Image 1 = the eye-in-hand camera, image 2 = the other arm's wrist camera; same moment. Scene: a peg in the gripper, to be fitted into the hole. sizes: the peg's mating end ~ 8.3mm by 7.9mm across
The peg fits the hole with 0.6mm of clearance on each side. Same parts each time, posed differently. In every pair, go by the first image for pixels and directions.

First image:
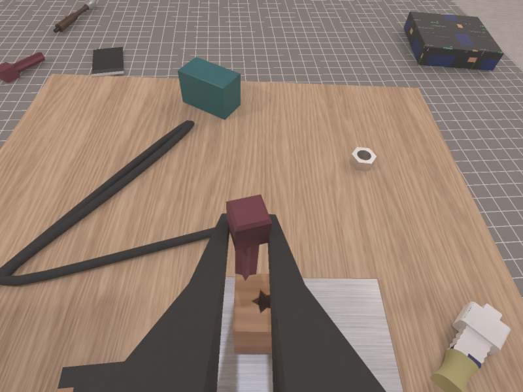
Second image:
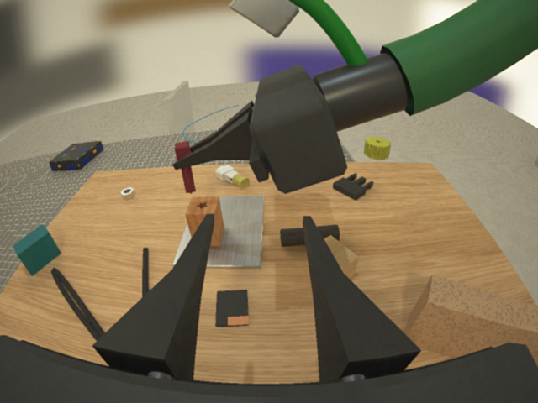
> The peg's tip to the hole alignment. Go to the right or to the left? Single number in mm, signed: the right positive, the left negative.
9
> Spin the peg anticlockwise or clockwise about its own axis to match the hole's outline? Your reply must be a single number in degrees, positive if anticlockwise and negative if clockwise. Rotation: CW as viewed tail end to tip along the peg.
-17
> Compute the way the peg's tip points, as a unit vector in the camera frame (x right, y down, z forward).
[-0.06, 0.61, 0.79]

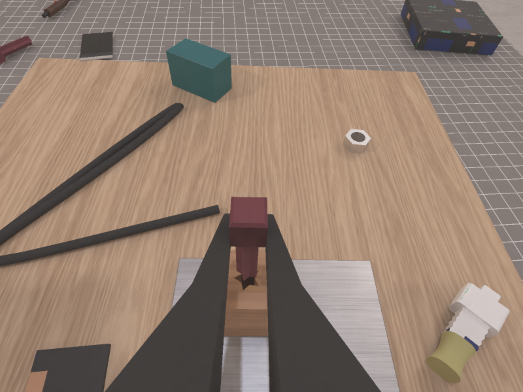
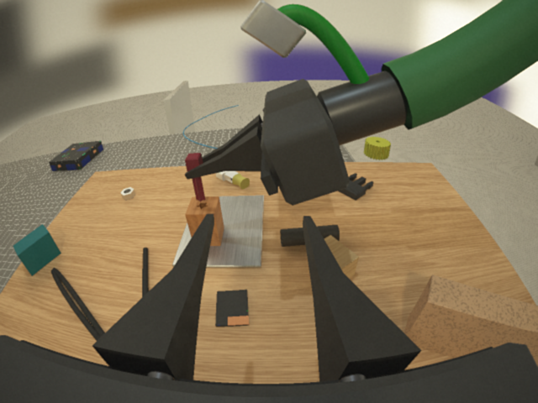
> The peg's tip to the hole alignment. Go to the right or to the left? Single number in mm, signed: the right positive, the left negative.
0
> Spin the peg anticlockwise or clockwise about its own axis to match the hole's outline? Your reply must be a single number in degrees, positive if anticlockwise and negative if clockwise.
0
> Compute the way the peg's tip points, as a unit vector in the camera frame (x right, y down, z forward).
[-0.04, 0.61, 0.79]

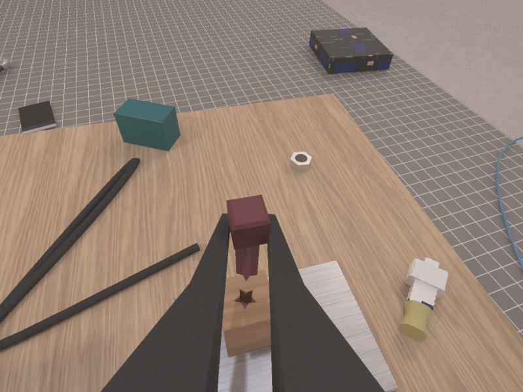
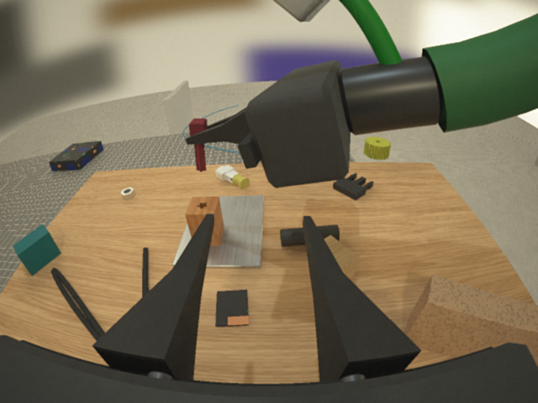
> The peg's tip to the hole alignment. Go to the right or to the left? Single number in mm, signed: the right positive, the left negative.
-1
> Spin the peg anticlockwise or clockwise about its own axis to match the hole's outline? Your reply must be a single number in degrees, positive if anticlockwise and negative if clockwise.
2
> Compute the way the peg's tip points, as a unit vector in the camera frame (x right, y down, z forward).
[-0.04, 0.61, 0.79]

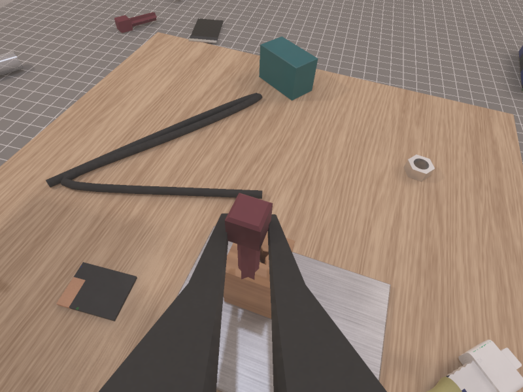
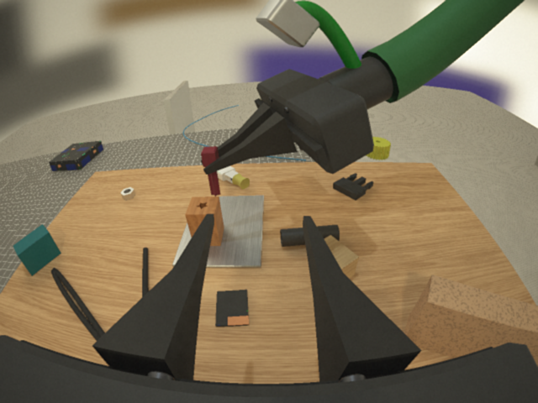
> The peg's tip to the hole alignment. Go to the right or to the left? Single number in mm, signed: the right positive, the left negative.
4
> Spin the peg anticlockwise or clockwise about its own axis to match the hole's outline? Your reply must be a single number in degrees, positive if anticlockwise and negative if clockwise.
0
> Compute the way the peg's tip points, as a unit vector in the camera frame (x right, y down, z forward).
[-0.04, 0.61, 0.79]

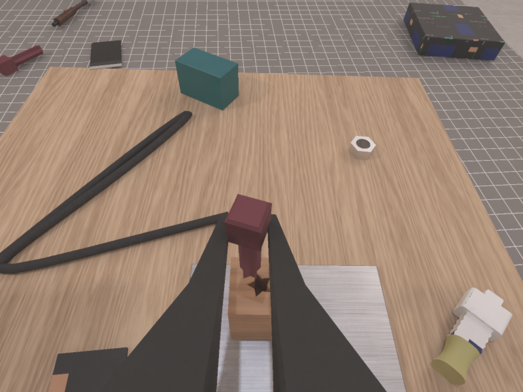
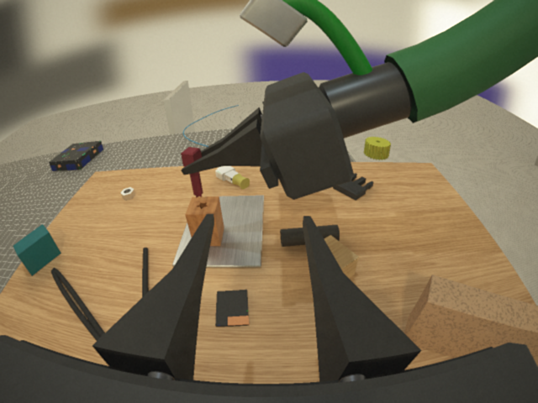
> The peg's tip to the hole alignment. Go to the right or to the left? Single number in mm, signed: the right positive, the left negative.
4
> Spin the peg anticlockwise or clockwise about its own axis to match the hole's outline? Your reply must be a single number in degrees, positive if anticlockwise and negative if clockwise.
18
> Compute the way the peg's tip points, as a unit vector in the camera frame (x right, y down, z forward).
[-0.02, 0.60, 0.80]
